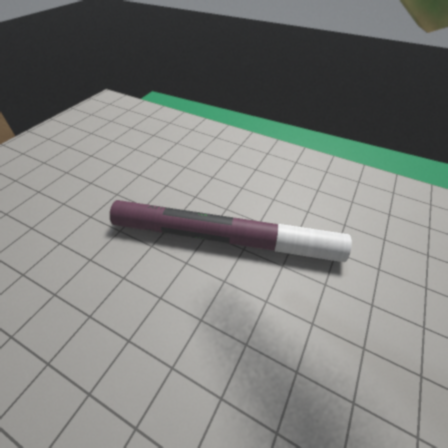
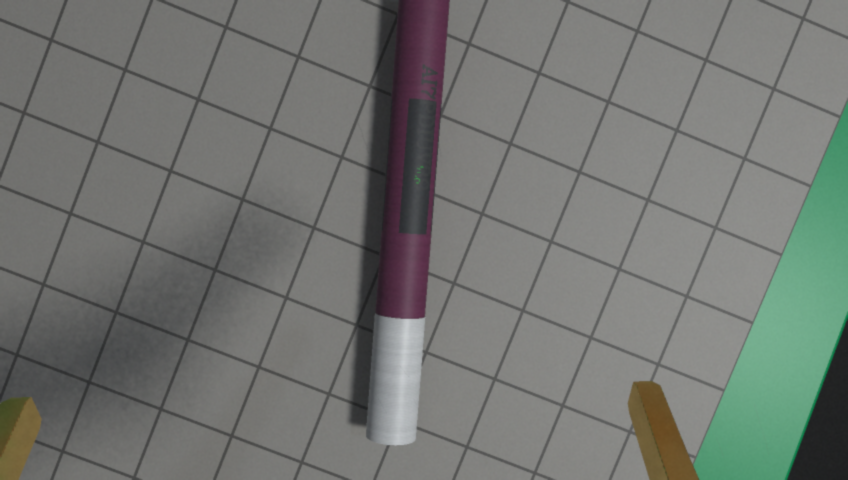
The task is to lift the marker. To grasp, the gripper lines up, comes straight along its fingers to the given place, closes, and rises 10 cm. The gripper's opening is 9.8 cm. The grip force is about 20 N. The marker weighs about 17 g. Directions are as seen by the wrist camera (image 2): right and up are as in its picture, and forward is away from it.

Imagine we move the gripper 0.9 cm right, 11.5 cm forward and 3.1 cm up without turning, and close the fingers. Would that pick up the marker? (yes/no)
yes

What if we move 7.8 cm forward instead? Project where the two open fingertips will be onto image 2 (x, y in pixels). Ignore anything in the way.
[183, 344] and [553, 335]

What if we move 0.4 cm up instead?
[33, 385] and [627, 369]

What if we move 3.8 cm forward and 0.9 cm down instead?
[126, 412] and [583, 400]

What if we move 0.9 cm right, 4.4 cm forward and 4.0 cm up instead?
[176, 182] and [617, 175]

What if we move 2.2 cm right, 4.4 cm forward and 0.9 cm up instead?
[234, 323] and [675, 313]

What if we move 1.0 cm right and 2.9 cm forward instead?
[157, 376] and [639, 364]
